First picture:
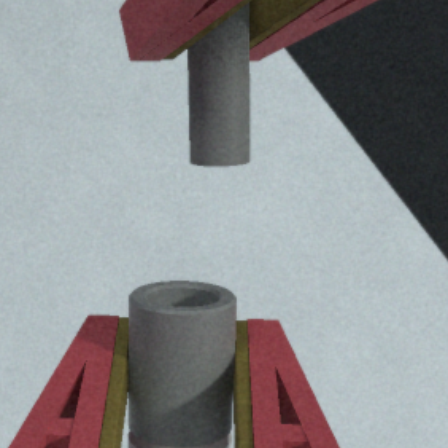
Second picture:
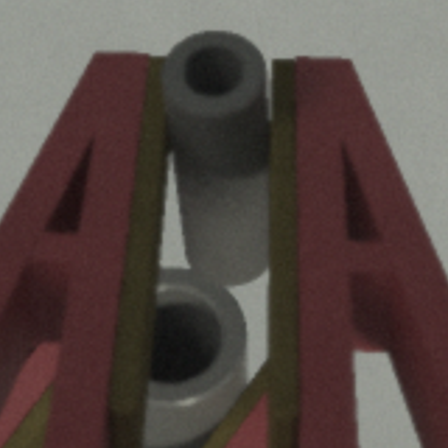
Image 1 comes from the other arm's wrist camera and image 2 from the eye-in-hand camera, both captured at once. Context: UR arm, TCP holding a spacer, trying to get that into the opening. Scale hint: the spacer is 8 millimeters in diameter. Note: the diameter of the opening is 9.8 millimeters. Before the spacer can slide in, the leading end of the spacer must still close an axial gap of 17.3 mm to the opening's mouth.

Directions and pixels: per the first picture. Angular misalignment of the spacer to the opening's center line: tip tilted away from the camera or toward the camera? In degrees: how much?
Toward, 1°
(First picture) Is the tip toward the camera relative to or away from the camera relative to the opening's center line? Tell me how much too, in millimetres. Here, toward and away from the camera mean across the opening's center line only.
Away, 3.9 mm
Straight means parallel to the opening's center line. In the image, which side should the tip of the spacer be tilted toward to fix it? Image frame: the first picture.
Left
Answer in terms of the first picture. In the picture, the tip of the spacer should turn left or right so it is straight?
left
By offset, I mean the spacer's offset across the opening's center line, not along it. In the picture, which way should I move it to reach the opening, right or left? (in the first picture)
left
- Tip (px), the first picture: (220,161)
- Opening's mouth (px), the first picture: (182,295)
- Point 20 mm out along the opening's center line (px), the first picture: (185,145)
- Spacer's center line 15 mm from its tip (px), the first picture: (218,44)
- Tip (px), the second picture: (229,246)
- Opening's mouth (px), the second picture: (170,333)
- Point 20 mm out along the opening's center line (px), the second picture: (160,236)
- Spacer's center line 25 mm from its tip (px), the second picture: (214,84)
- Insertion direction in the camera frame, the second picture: [0.04, 0.53, 0.84]
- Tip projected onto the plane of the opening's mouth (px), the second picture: (233,329)
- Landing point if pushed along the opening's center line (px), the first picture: (216,287)
